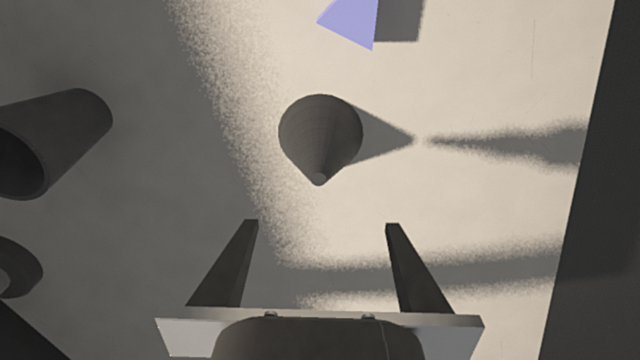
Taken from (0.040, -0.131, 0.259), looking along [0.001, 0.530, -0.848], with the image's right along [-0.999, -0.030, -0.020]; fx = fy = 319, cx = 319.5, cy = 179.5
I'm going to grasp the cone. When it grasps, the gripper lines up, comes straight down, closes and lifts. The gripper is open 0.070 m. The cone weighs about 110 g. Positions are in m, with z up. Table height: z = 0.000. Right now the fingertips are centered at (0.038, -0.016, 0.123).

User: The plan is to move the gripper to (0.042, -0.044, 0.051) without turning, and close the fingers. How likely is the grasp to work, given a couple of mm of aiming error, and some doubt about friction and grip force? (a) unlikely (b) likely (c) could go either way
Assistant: a
